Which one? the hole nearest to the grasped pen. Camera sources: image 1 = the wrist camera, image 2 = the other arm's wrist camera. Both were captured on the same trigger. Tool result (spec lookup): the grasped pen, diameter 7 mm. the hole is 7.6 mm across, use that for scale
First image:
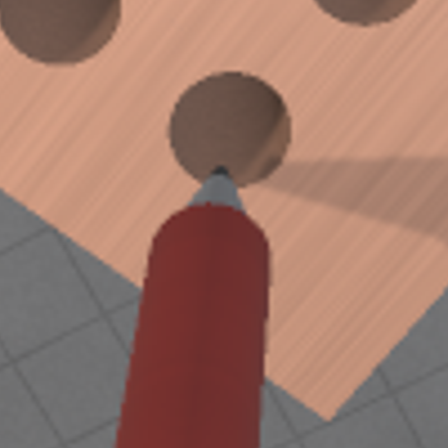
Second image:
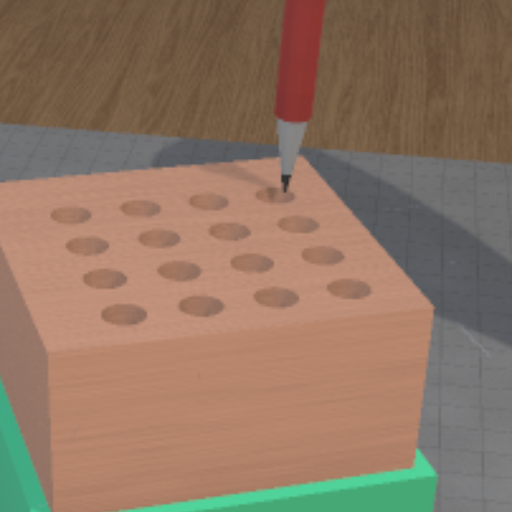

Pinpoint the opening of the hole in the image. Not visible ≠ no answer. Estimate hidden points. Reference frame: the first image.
(230, 131)
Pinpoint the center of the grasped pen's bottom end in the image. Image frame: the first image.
(221, 170)
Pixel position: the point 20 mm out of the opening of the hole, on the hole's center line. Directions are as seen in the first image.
(240, 257)
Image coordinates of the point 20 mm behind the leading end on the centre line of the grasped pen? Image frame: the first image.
(206, 291)
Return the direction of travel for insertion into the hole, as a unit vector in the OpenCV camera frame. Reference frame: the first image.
[0.01, -0.51, 0.86]
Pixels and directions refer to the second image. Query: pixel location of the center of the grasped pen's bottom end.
(284, 191)
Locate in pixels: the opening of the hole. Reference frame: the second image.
(275, 195)
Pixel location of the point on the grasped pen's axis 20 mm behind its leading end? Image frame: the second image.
(295, 90)
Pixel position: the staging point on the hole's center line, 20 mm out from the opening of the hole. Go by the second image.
(281, 91)
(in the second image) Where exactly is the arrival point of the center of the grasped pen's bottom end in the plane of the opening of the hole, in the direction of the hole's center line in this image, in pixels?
(284, 192)
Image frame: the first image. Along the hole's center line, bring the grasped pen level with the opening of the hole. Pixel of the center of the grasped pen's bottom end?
(221, 169)
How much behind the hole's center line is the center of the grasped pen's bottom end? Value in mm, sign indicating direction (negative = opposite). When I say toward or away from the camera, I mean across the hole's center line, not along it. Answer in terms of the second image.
1.8
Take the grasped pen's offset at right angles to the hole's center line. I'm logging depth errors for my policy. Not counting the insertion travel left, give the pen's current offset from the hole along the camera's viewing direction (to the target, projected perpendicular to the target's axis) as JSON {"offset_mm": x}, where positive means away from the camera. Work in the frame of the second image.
{"offset_mm": 1.8}
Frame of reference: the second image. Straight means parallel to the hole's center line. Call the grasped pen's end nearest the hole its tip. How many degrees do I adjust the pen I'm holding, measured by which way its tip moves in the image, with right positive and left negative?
3°
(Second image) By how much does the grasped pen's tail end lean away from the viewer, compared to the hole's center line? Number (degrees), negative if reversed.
-3
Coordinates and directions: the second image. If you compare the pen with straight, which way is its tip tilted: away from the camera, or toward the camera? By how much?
Away from the camera, 3 degrees
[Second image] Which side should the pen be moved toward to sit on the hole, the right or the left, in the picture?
left
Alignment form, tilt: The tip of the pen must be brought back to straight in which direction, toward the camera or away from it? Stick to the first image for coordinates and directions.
The tip must be brought back 2° toward the camera.
